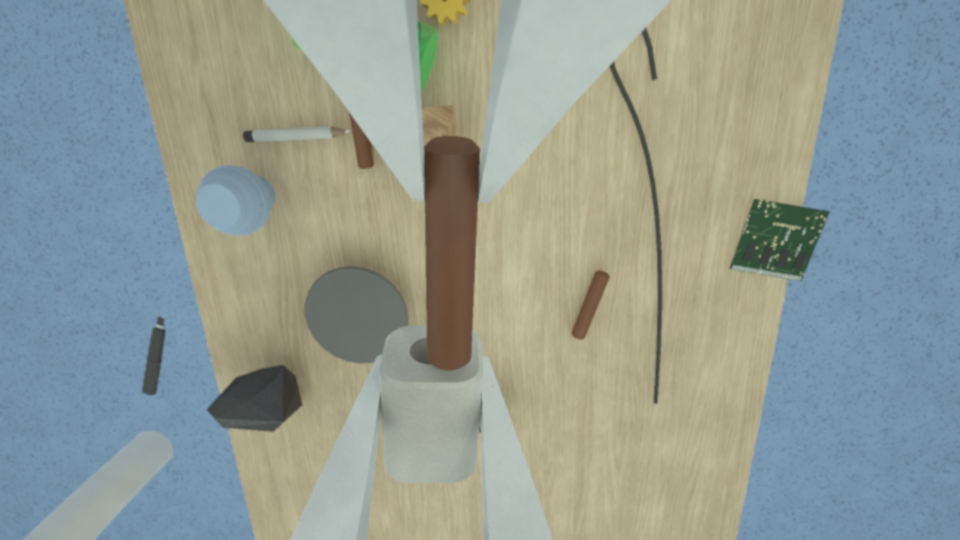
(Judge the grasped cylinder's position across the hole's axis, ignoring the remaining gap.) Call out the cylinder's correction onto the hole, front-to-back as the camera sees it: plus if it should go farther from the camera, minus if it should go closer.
+7.2 mm

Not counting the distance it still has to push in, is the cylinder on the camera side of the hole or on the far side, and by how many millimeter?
On the camera side, 7.2 mm.

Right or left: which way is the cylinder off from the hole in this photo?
It's off to the right.

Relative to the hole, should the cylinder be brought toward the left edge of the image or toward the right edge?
It should be brought toward the left edge.
